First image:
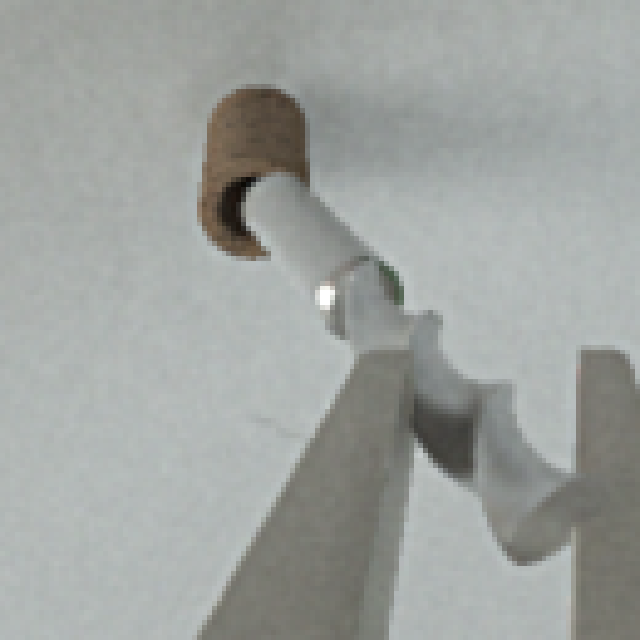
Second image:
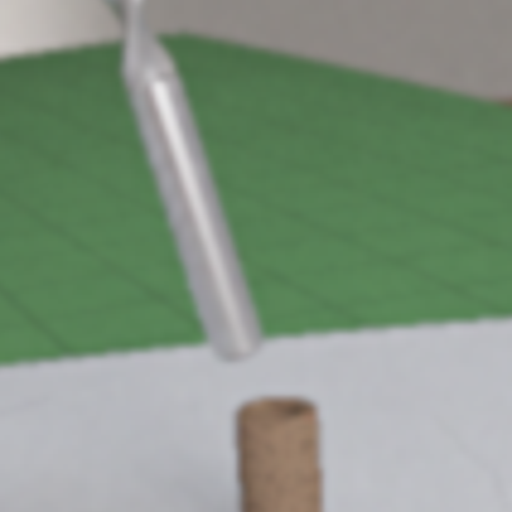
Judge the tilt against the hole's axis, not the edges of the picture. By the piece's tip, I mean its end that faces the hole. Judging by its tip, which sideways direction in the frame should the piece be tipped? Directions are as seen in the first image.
Right
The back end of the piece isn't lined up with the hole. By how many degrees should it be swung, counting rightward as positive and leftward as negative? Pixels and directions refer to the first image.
-10.1°
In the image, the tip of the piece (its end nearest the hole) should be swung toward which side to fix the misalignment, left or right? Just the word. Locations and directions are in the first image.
right
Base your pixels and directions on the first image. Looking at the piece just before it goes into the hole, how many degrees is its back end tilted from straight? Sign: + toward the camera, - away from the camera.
+11.0°
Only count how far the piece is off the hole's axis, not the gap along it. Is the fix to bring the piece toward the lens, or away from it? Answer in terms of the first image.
Away from the lens, 3 mm.
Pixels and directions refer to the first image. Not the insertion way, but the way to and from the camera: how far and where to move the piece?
3 mm farther from the camera
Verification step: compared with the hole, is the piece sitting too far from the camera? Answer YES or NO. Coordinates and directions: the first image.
NO
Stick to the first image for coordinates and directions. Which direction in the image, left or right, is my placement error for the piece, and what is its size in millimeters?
Right, 2 mm
